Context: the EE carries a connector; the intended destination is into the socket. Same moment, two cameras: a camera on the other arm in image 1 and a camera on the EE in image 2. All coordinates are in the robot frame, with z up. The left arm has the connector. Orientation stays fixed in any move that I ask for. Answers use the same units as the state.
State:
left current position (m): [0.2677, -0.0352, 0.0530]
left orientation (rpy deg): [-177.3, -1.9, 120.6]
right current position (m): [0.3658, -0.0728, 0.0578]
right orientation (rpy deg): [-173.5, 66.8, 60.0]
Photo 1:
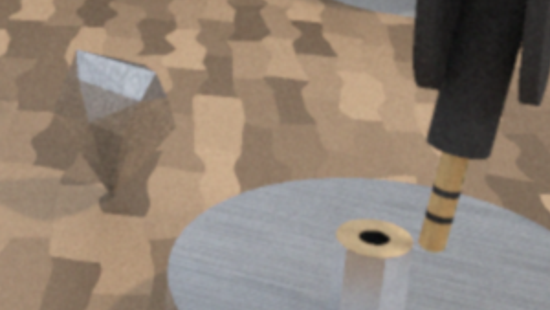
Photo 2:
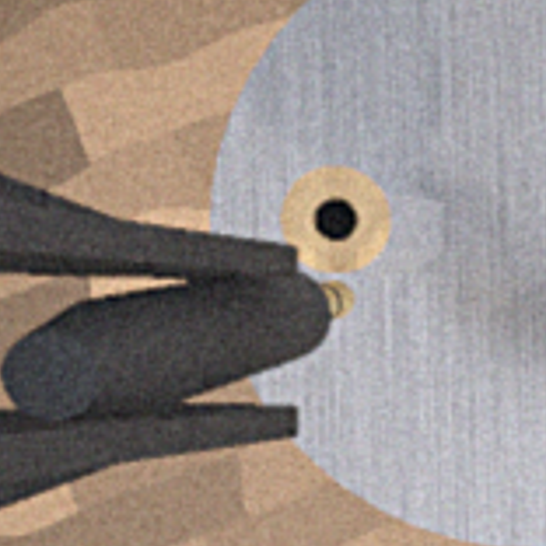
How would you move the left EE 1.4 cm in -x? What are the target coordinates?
[0.2537, -0.0352, 0.0530]

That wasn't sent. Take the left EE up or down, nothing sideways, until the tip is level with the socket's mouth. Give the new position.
[0.2677, -0.0352, 0.0527]

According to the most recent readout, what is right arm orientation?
[-173.5, 66.8, 60.0]
